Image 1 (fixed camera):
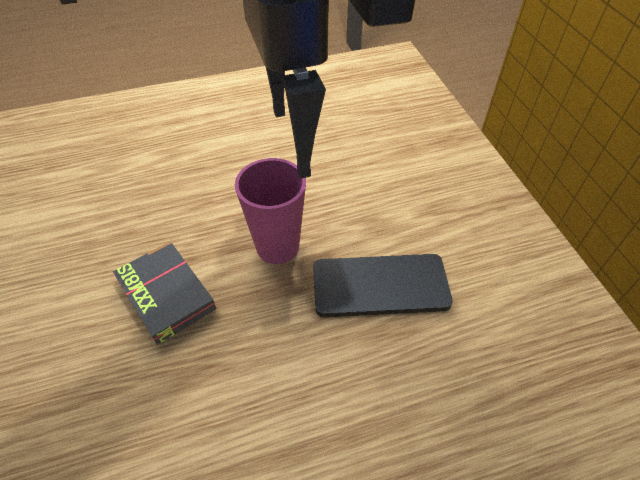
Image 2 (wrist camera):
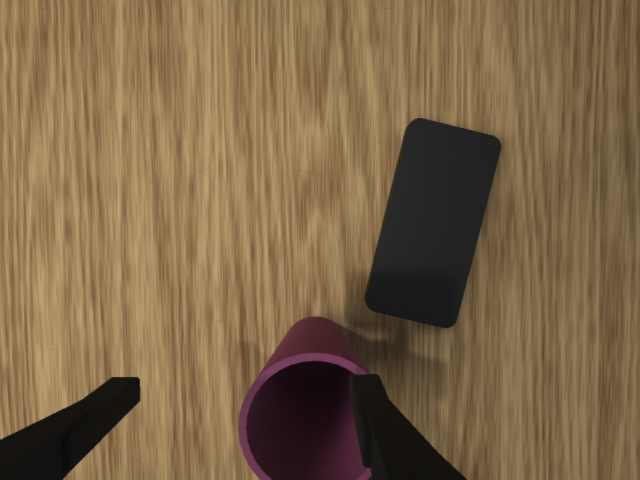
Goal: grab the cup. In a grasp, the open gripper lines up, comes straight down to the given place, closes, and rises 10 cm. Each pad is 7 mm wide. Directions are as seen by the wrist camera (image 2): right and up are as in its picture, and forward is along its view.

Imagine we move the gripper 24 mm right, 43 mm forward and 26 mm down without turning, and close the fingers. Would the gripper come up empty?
No.

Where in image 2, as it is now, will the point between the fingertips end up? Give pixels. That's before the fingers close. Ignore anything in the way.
(312, 404)

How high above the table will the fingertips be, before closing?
79 mm

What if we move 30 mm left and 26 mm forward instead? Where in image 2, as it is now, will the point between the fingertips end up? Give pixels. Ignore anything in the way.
(191, 364)

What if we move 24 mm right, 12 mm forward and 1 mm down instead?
(309, 377)
